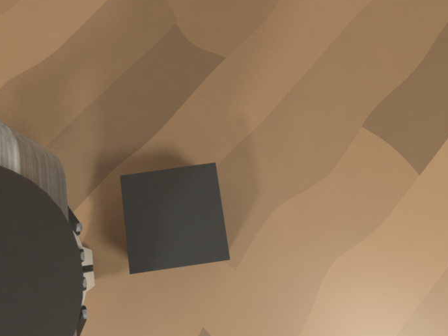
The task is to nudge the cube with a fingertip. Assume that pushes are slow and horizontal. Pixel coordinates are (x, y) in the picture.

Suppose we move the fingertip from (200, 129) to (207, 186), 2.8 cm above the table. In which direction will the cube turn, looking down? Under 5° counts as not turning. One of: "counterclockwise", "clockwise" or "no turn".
clockwise
